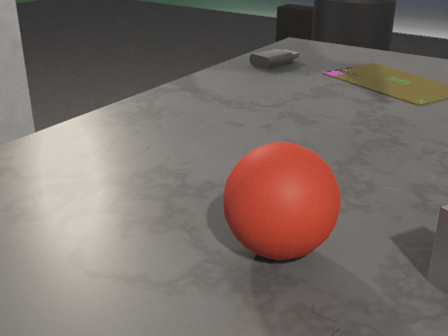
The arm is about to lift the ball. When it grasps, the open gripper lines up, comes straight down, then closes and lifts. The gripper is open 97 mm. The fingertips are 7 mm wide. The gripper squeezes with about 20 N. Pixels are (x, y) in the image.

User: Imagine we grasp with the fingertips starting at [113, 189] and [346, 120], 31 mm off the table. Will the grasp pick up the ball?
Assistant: No
